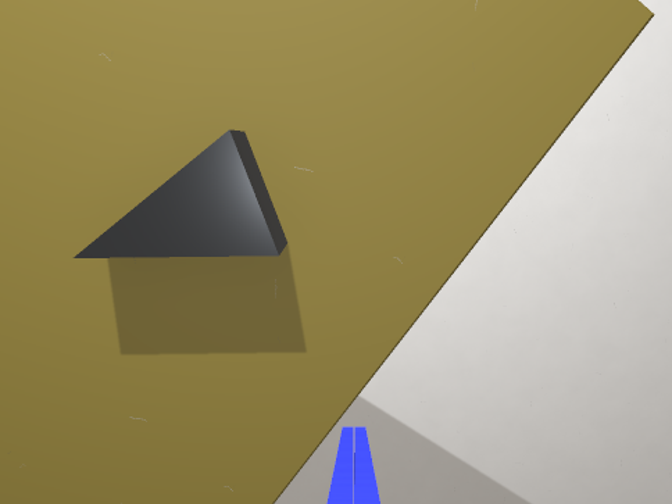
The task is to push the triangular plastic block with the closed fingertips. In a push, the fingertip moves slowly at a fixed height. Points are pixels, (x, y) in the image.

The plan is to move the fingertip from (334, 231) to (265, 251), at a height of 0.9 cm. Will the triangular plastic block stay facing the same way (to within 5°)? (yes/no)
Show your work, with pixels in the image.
In the image, it goes mostly left.
The center of mass is at (203, 211). Projected to the push's height, it's at (208, 209).
The push's line passes below the center of mass.
Pushing left, below the center of mass, turns it clockwise.
Answer: no
